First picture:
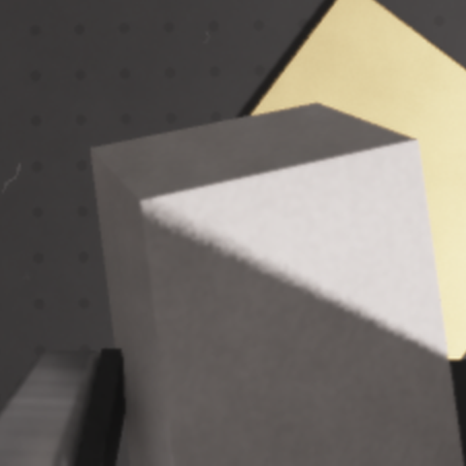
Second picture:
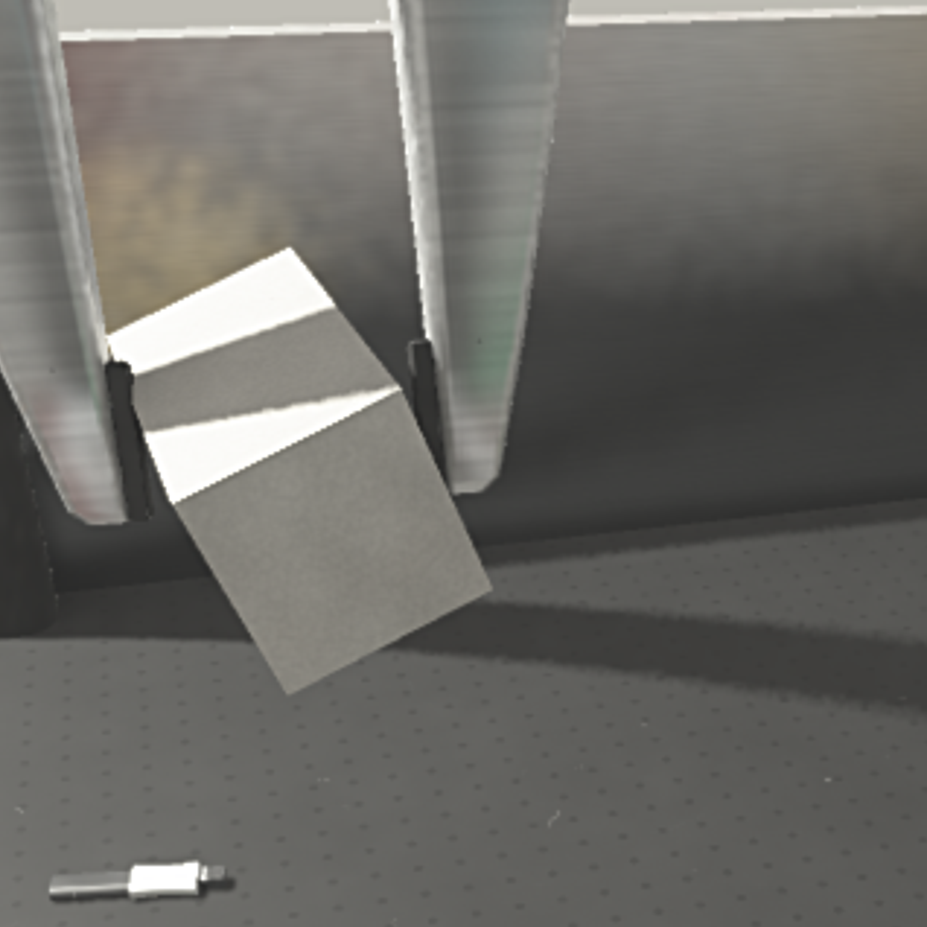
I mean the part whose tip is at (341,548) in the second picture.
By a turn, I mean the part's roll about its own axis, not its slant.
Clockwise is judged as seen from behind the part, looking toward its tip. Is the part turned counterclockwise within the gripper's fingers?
no
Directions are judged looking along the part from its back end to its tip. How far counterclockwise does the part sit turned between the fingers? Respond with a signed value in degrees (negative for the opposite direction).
-19
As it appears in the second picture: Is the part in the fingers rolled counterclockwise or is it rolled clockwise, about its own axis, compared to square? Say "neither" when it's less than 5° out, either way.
counterclockwise
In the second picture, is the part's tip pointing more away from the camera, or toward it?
toward
